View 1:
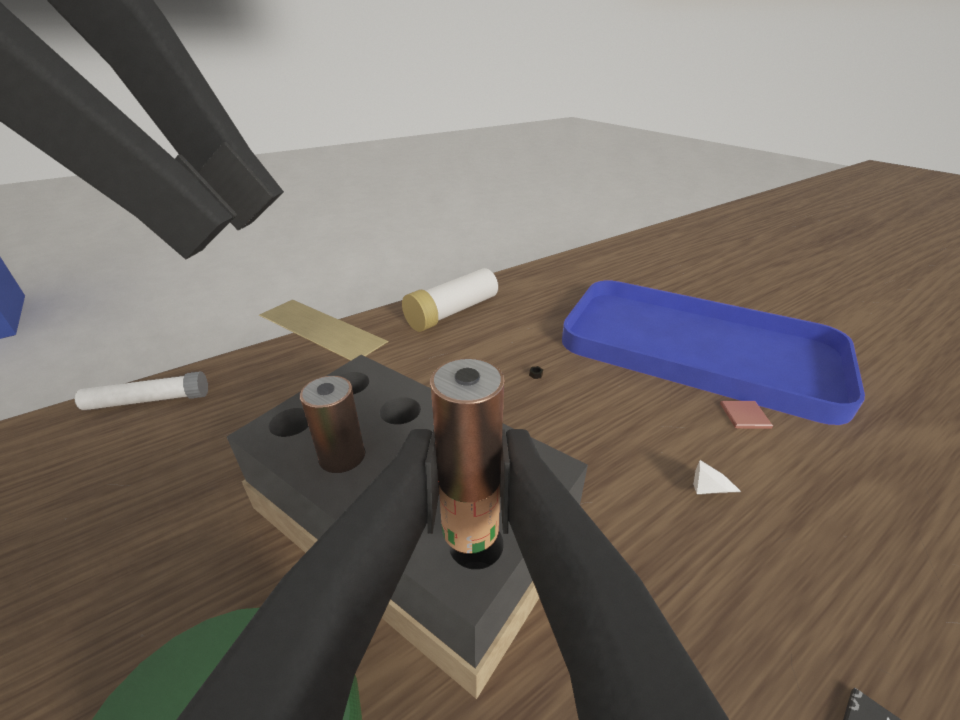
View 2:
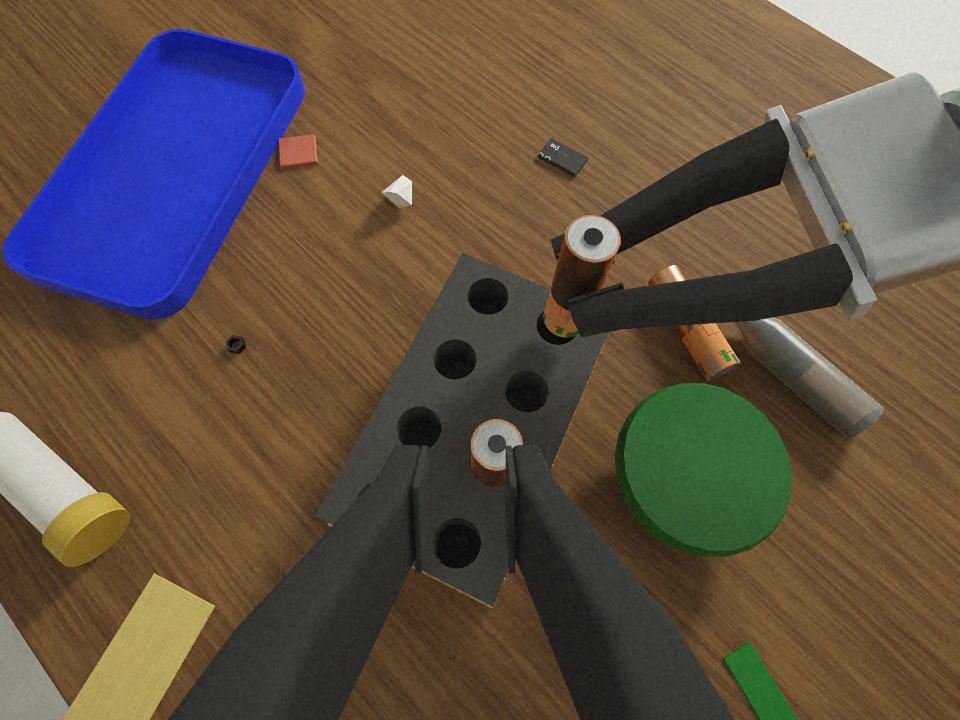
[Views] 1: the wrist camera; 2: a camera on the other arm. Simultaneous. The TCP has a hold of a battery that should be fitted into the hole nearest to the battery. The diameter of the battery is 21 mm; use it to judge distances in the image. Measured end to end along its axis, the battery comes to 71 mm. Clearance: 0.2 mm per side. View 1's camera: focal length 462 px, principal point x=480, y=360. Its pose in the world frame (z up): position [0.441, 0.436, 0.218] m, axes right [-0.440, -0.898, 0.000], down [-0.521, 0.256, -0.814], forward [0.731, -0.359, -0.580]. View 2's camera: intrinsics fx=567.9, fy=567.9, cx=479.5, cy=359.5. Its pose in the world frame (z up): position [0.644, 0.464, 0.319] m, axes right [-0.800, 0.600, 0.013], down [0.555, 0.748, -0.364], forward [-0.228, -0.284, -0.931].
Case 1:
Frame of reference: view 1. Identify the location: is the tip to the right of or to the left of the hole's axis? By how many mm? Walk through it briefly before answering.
Tip at x=470, y=527, hole at x=476, y=543
Gap along the axis ≈ 12.5 mm
Pushed straight in, it lands at x=470, y=547
Its miss has a component of 5.4 px left
Scale that way ≈ 2.58 px/mm
Offset = 5.4 / 2.58 = 2.1 mm
So: 2.1 mm left
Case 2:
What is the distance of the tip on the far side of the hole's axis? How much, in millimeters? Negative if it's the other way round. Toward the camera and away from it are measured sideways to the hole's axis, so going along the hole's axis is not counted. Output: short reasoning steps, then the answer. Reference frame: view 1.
View 1: tip at x=470, y=527, hole at x=476, y=543
View 2: tip at x=564, y=318, hole at x=557, y=325
Let g be the gap along the axis, d the offset away from view 1's camera, and s the offset to the right in view 1
s ≈ -2.1 mm
In view 1 it looks 5.5 mm out along the axis: 0.54 g + 0.84 d + 0.01 s = 5.5
In view 2 it looks 4.6 mm out along the axis: 0.44 g - 0.47 d + 0.77 s = 4.6
Solving: g = 12.5 mm, d = -1.5 mm
So: -1.5
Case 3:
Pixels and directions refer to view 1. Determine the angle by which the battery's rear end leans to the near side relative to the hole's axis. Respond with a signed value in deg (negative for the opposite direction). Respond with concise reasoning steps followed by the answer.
If it were straight, the battery would be seen about 35° from end-on
It's seen about 35° from end-on
Its rear end leans 35 - 35 = 0°
So: 0
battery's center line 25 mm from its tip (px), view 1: x=469, y=483
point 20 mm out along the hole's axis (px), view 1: x=475, y=511
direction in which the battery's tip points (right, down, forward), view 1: [0.00, 0.81, 0.58]
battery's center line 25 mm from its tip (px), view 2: x=573, y=294
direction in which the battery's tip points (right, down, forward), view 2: [-0.01, 0.36, 0.93]
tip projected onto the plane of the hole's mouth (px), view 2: x=561, y=328
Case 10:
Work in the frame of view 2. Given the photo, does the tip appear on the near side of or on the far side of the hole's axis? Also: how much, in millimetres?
1.0 mm to the near side
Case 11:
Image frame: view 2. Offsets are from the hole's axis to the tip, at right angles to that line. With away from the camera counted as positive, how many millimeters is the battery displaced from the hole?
-1.0 mm
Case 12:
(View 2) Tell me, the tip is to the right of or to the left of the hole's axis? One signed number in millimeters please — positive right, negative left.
2.3
